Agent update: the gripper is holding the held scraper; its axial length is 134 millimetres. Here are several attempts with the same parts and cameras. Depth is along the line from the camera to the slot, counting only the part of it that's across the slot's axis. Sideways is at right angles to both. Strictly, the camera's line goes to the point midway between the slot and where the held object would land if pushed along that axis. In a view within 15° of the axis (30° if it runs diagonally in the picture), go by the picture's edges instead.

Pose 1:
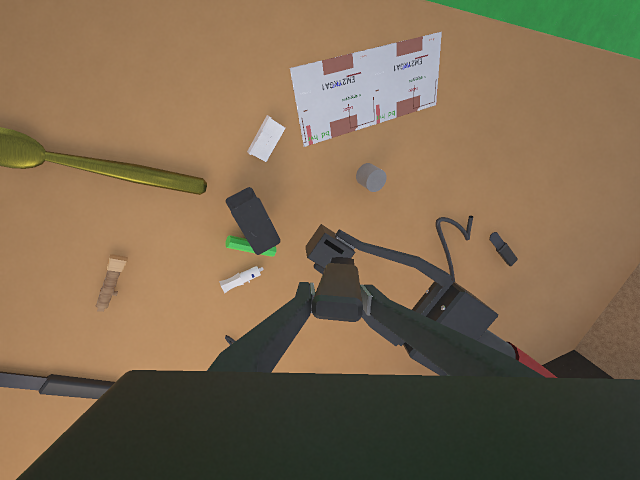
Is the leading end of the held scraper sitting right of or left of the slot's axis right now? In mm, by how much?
right, 3 mm
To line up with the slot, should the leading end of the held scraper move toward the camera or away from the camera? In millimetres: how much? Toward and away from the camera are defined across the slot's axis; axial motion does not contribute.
toward, 4 mm
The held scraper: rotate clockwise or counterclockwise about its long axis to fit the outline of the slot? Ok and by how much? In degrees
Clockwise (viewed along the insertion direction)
clockwise, 30.8 deg
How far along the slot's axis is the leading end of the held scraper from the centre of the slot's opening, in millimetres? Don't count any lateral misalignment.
Can't tell exactly from this far: about 4 to 34 mm. A closer look would help.

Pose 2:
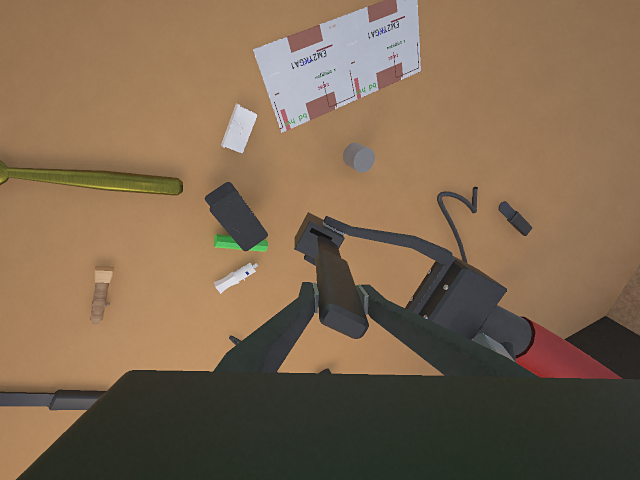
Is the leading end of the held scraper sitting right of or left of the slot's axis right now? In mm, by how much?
right, 4 mm
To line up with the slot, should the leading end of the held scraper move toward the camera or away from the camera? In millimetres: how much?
toward, 2 mm
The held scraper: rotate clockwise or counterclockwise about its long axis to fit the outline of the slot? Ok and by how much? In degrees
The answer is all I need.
counterclockwise, 0.4 deg
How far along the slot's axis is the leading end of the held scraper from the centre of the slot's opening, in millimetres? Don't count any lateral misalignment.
Can't tell exactly from this far: about 0 to 20 mm. A closer look would help.

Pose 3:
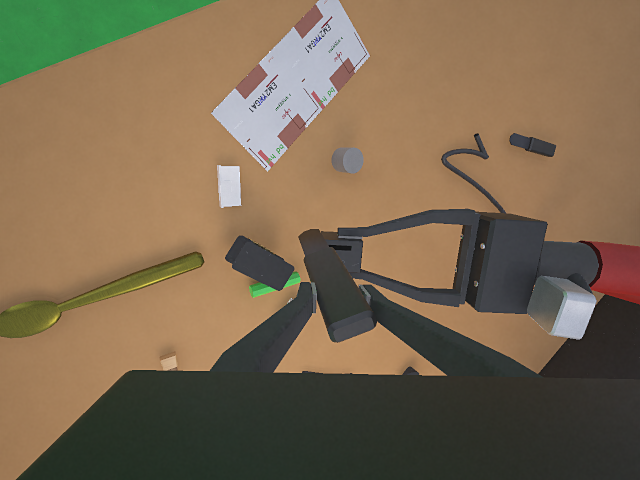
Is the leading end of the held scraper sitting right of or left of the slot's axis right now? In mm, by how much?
left, 28 mm
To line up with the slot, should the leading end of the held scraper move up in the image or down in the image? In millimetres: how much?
down, 17 mm
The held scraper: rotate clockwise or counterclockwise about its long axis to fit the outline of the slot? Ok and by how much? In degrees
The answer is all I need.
clockwise, 21.8 deg
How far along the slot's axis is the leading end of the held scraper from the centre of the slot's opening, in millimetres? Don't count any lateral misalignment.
Can't tell exactly from this far: about 0 to 19 mm. A closer look would help.
